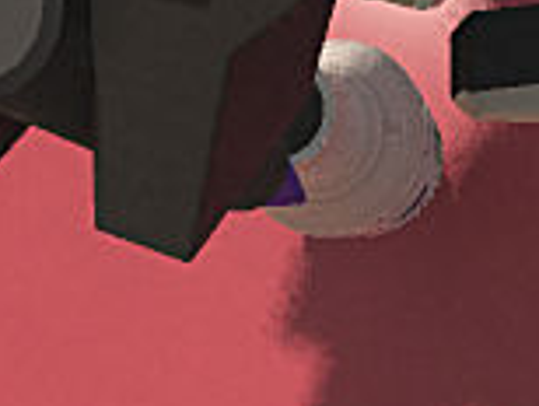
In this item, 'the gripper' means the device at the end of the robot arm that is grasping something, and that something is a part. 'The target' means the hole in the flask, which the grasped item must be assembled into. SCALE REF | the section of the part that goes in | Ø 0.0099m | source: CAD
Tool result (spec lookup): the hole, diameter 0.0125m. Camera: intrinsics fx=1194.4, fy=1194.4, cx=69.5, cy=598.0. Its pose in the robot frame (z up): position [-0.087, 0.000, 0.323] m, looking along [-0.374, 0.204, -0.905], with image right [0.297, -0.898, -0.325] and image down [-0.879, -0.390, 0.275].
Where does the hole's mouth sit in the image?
(281, 112)

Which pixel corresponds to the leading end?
(300, 198)

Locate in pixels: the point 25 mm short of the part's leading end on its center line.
(260, 174)

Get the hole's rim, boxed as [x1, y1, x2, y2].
[239, 67, 323, 157]

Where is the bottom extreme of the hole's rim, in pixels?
(278, 157)

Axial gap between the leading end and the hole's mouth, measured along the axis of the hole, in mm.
Hard to tell from nearly end-on: about 0 to 20 mm. A look from the side would help.

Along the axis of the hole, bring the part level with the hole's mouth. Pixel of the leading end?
(303, 198)

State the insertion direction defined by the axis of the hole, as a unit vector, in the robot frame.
[0.00, 0.00, -1.00]

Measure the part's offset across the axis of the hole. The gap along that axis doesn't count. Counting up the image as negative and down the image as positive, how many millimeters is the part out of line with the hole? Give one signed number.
+12.0 mm

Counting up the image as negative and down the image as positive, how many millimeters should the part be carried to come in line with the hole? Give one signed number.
-12.0 mm

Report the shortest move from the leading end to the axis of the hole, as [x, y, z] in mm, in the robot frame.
[10.2, 7.5, 0.0]

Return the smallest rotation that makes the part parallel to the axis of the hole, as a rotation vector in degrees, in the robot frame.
[5, -4, 0]

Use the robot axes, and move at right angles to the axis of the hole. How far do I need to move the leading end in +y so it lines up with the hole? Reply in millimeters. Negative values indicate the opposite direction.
7.5

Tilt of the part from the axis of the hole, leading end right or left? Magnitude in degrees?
3° right

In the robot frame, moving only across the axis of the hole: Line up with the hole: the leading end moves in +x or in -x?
+x

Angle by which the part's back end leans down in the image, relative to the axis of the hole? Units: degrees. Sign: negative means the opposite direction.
-5

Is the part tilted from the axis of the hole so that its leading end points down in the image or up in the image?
down

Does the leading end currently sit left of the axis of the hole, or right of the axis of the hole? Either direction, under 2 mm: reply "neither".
right

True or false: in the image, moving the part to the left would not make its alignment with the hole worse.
True

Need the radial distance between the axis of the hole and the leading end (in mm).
12.6
